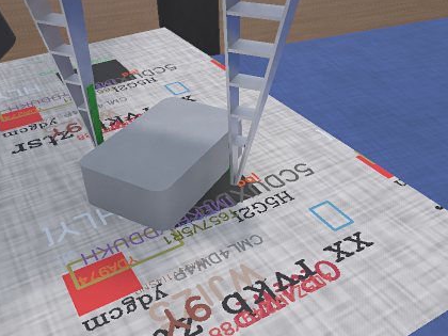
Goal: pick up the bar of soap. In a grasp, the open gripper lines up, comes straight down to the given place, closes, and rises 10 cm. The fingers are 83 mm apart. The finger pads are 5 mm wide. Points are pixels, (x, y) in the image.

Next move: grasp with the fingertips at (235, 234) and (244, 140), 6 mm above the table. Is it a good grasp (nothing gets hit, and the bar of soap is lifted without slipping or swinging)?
No.
